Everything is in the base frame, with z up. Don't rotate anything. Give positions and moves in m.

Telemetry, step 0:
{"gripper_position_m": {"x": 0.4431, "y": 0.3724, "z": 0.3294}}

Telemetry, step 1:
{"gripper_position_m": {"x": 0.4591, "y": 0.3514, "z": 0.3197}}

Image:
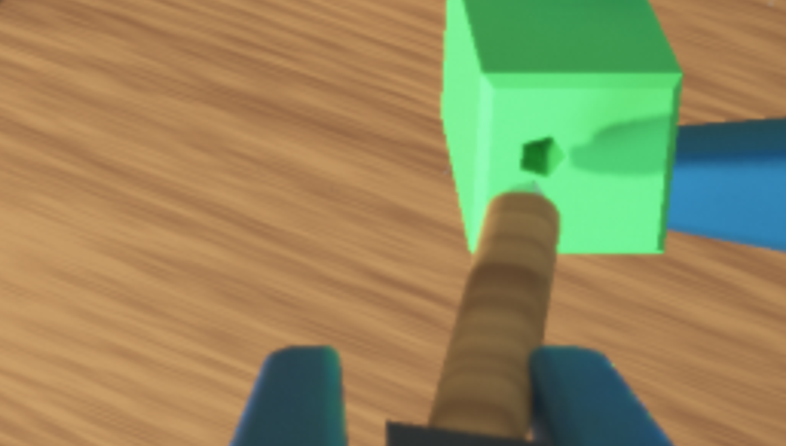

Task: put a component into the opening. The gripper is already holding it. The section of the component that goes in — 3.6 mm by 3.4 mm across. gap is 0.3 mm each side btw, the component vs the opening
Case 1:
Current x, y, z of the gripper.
{"x": 0.4591, "y": 0.3514, "z": 0.3197}

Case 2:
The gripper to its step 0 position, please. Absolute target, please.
{"x": 0.4431, "y": 0.3724, "z": 0.3294}
